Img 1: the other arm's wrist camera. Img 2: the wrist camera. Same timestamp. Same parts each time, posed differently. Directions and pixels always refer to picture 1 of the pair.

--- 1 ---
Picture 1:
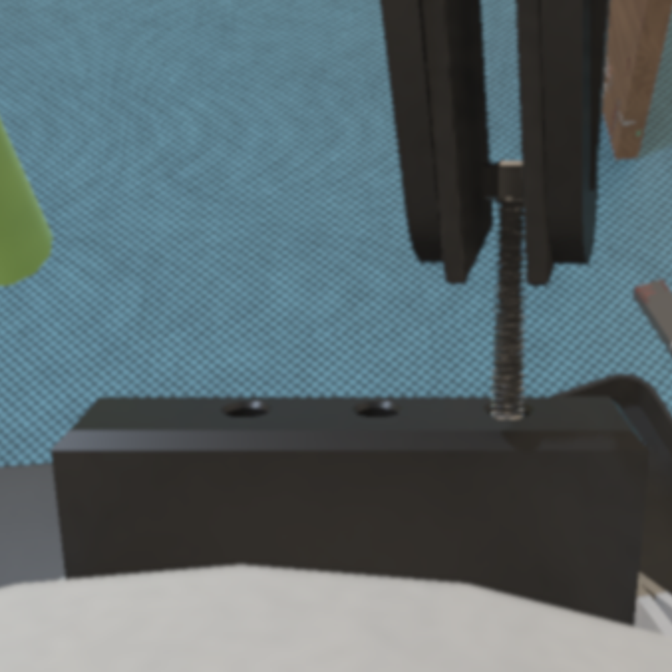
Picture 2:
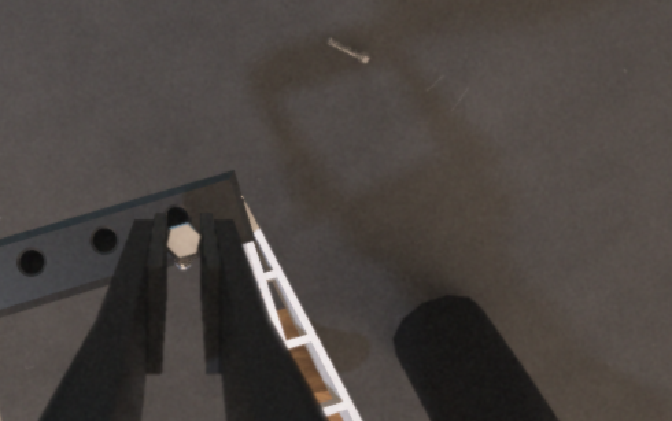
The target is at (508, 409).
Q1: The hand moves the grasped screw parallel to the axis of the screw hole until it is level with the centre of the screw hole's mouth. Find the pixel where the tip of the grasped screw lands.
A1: (506, 434)

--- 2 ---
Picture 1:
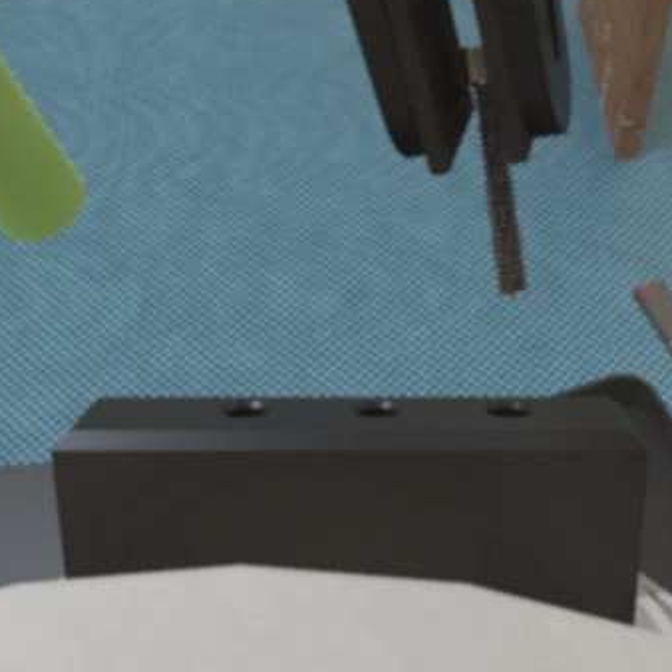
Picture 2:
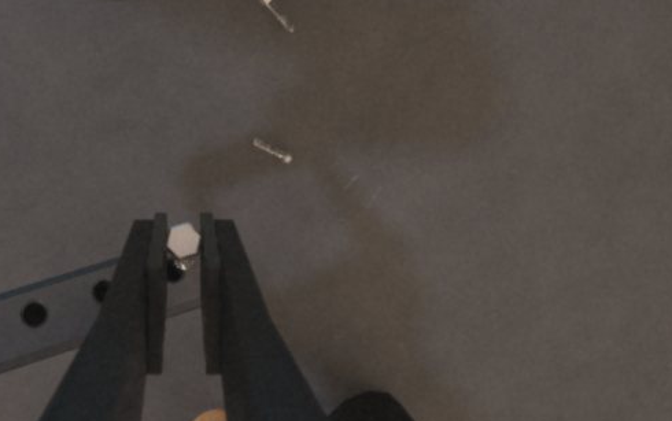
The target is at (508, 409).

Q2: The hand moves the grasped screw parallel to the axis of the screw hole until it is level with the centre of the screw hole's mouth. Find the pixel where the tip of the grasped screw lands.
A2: (508, 409)

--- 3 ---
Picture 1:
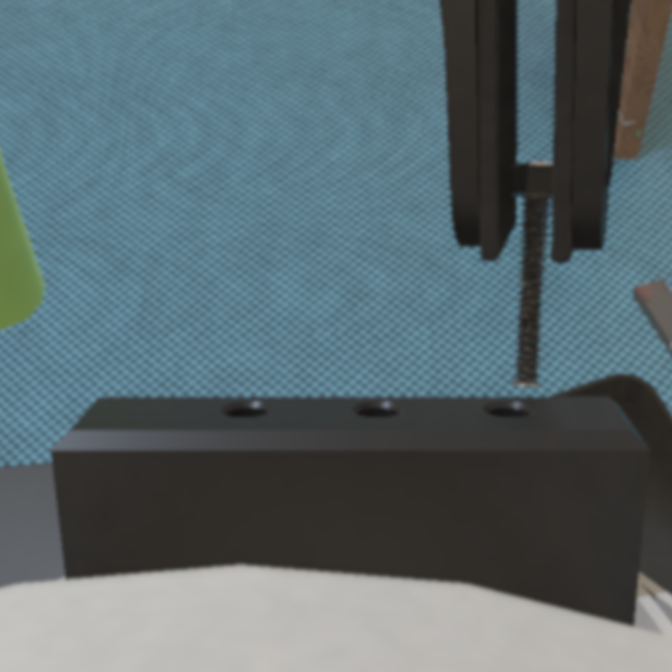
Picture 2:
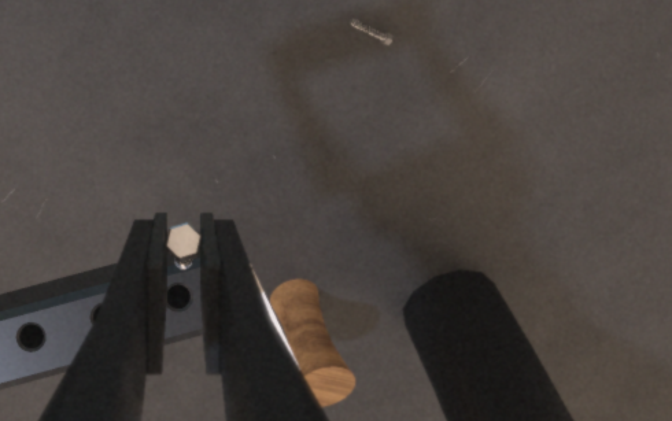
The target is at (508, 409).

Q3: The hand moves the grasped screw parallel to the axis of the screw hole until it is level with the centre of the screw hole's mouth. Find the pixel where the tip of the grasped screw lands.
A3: (525, 391)

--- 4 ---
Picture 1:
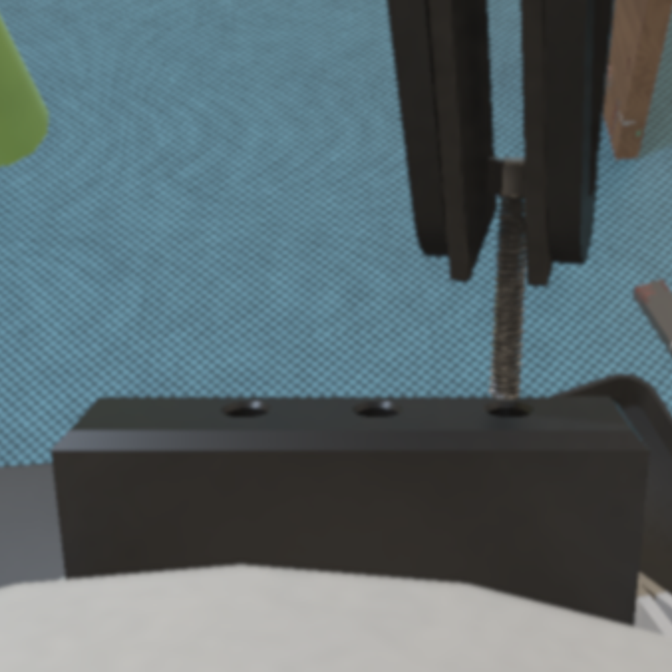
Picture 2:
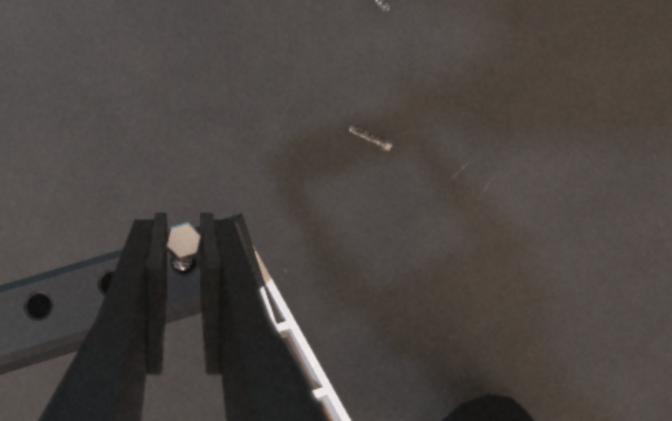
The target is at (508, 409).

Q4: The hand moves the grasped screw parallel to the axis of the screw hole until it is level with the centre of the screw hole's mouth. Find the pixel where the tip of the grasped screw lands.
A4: (504, 409)

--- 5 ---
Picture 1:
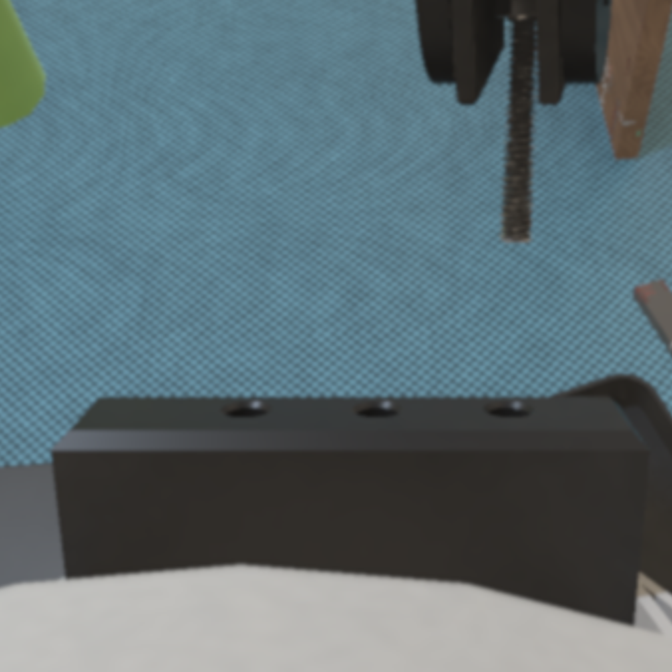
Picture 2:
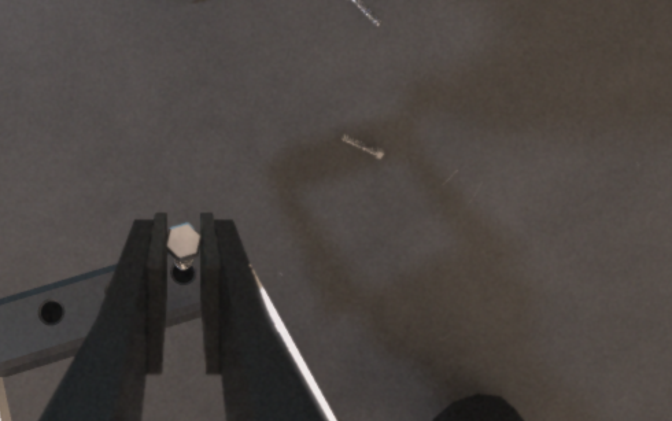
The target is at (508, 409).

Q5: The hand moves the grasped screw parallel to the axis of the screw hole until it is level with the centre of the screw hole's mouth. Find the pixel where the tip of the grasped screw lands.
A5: (508, 409)

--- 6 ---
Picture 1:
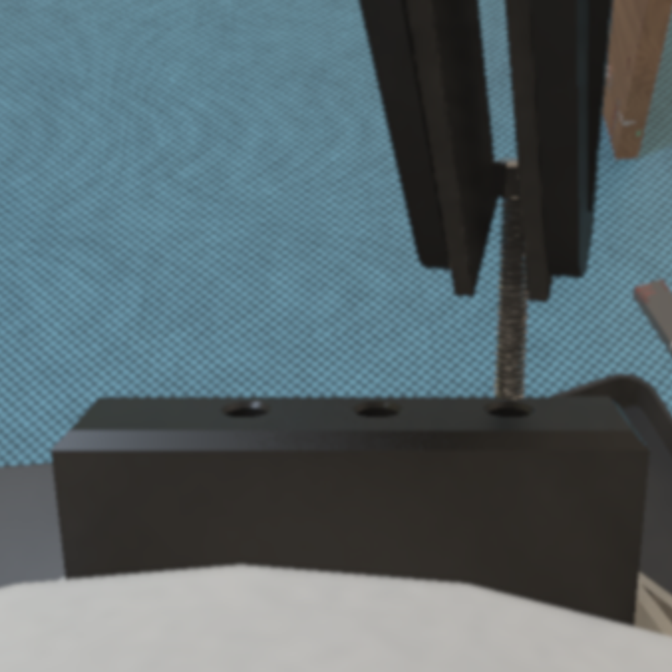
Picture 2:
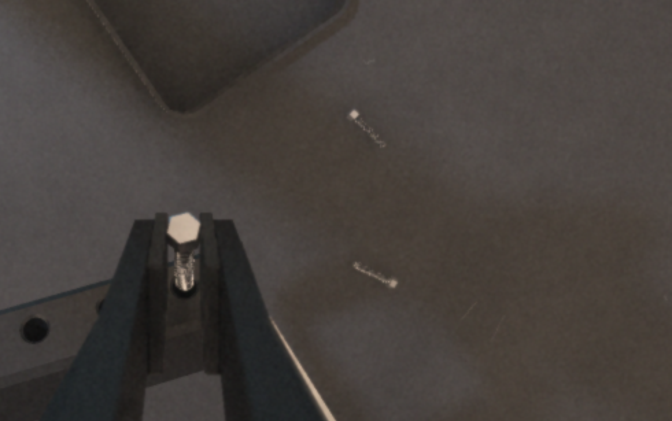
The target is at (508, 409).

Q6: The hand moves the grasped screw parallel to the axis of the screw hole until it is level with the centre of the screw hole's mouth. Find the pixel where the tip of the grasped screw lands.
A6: (508, 409)
